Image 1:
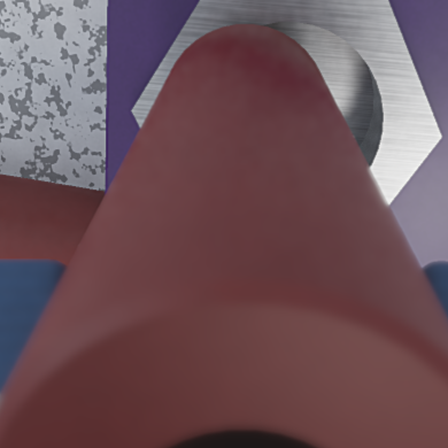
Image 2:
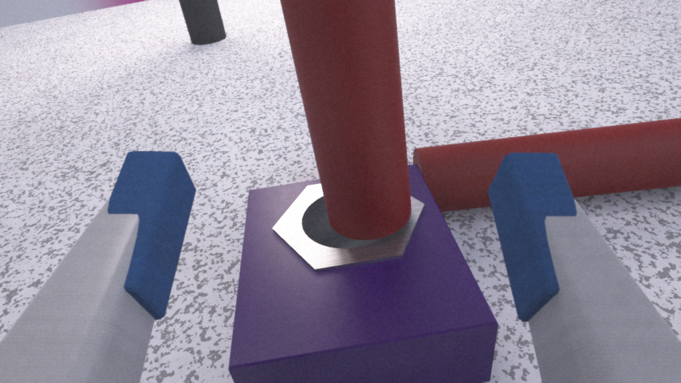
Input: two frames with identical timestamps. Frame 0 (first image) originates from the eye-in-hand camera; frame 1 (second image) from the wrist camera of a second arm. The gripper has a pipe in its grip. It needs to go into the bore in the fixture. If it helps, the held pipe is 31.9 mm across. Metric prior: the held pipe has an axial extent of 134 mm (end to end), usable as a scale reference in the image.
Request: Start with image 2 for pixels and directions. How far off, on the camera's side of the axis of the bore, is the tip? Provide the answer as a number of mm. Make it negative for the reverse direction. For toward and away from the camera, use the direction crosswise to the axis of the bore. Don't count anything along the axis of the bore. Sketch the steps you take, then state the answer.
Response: Tip at [369, 212], bore at [348, 215]
Gap along the axis ≈ 1.7 mm
Pushed straight in, it lands at [369, 215]
Its miss has a component of 2.0 px nearer to the camera
Scale that way ≈ 1.58 px/mm
Offset = 2.0 / 1.58 = 1.3 mm
=> 1.3
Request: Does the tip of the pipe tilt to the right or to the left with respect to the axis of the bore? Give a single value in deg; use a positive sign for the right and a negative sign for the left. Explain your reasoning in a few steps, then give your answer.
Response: Tip at [369, 212]
50 mm back along its center line: [351, 89]
If it were straight, that would be at [357, 87]
The difference has a component of 6.9 px to the left
At about 3.15 px/mm, that's 6.9 / 3.15 = 2.2 mm
Its back end leans asin(2.2 / 50) = 3° that way, so its tip points to the right
=> 3
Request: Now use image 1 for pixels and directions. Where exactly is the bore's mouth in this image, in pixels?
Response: [286, 123]
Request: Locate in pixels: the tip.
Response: [245, 112]
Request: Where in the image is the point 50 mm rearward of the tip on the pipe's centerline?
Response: [244, 178]
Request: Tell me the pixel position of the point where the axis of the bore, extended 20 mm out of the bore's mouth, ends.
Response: [285, 146]
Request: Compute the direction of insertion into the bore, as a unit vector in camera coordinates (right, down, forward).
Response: [0.05, -0.42, 0.91]
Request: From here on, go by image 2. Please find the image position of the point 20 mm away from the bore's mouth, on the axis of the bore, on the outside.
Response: [343, 172]
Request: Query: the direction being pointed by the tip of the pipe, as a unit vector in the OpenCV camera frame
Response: [0.16, 0.81, 0.57]
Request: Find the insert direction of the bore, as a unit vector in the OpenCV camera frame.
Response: [0.11, 0.82, 0.56]
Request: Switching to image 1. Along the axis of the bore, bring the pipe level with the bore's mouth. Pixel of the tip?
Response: [245, 110]
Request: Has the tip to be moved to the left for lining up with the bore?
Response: No
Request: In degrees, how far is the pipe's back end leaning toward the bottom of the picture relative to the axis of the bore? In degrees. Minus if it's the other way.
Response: 0
